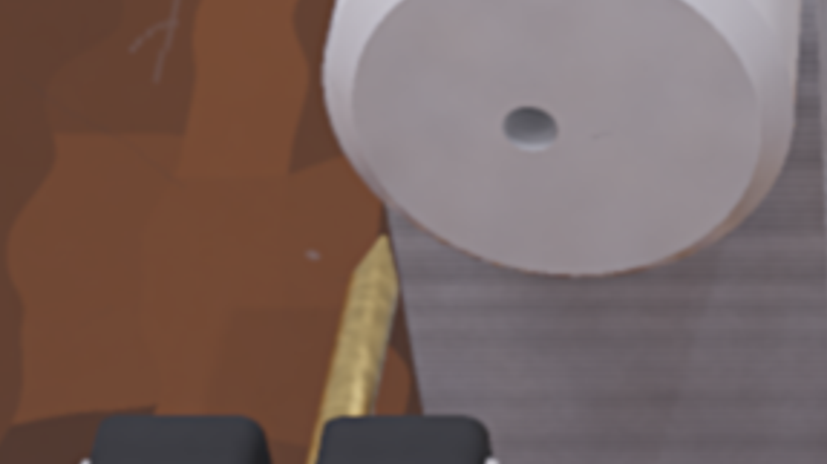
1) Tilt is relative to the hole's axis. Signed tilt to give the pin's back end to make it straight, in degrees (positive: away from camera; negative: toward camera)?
+2°
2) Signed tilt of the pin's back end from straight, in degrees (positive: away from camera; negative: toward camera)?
-2°
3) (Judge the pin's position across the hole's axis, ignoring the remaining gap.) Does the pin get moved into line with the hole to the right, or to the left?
right
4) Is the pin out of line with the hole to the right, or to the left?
left
